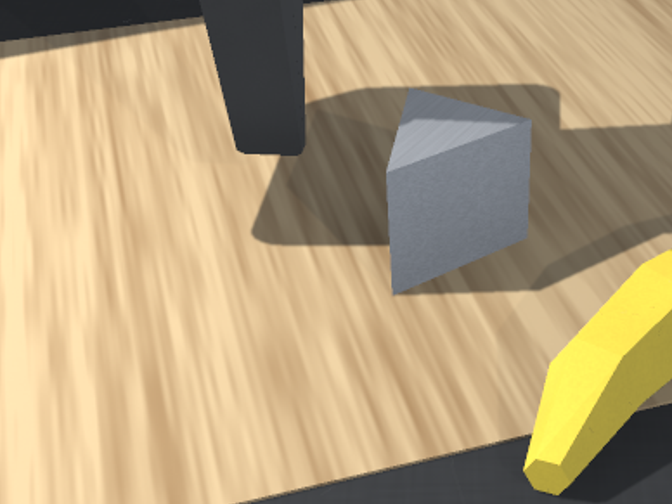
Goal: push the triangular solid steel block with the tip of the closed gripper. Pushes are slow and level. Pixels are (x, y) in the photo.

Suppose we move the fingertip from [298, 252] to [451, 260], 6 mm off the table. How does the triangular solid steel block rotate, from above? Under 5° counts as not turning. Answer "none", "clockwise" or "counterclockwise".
counterclockwise
